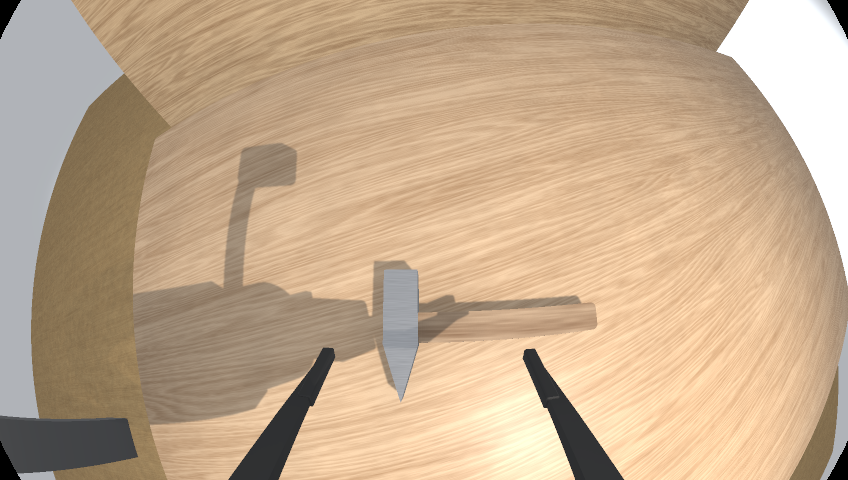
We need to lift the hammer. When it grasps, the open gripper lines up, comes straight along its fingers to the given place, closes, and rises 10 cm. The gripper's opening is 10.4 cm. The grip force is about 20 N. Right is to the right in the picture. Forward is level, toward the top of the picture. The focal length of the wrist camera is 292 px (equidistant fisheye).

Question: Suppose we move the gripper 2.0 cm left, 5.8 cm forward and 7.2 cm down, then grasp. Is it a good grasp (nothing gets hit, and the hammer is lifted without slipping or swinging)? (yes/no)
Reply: yes
